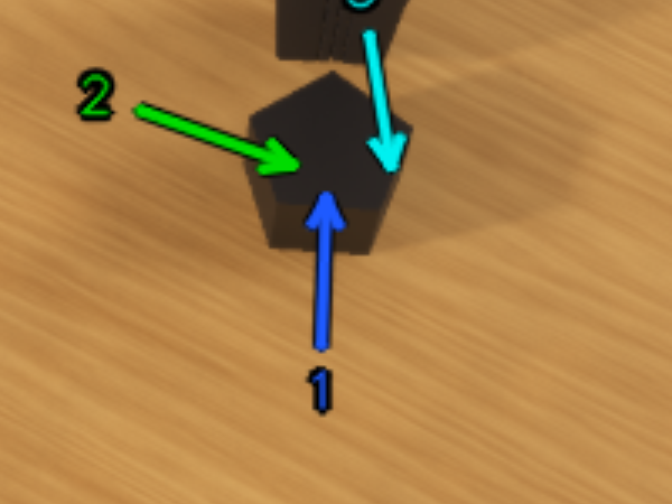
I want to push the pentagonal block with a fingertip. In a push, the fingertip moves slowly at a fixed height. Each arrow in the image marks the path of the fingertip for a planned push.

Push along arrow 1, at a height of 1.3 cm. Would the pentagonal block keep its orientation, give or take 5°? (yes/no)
yes
